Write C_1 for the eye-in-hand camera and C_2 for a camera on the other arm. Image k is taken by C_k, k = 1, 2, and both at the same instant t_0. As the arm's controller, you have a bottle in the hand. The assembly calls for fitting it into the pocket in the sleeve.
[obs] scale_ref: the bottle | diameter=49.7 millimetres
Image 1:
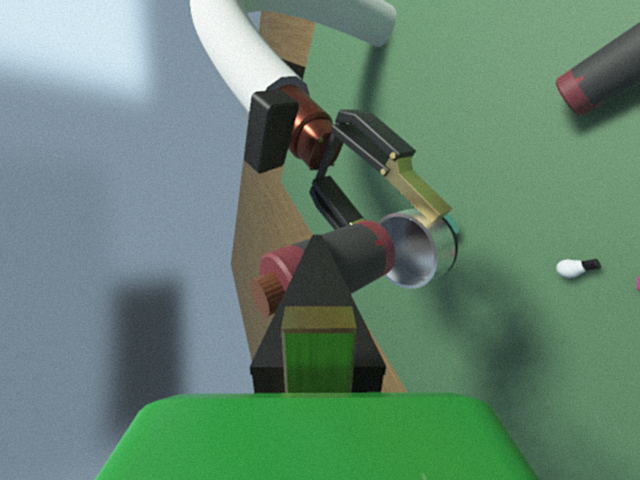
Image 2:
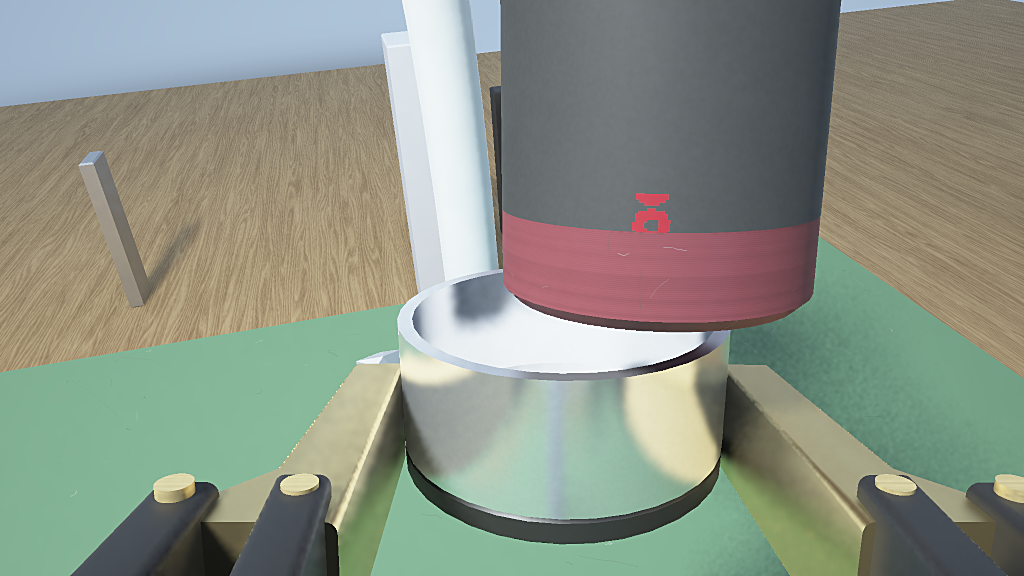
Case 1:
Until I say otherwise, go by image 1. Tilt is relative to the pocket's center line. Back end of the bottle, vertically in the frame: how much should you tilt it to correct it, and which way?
4°, up
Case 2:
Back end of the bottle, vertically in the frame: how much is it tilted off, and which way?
4°, down
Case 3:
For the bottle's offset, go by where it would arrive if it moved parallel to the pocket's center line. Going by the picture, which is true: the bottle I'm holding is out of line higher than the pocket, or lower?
higher
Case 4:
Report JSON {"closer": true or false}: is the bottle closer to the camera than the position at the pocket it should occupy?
{"closer": false}
